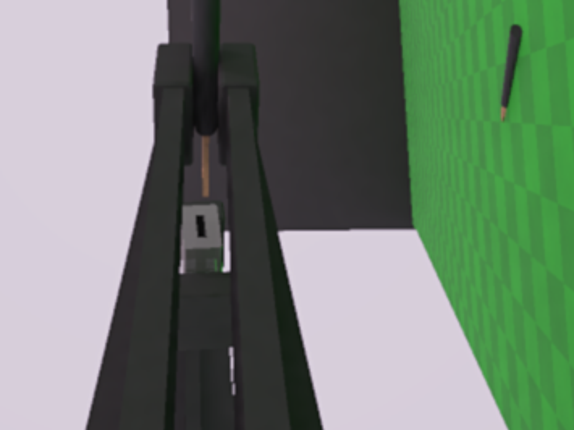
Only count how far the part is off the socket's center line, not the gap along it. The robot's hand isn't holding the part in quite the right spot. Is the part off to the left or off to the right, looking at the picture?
It's off to the right.
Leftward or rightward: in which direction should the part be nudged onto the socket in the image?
Leftward
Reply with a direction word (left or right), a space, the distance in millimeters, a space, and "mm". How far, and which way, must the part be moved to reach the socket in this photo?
left 1 mm
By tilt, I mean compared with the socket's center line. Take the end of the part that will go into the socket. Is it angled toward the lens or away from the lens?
Toward the lens
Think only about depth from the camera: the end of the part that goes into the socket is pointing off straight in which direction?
Toward the camera
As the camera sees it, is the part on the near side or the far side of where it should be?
the near side
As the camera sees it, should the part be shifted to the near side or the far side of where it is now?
the far side
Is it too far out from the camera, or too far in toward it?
Too far in toward the camera, 1 mm.
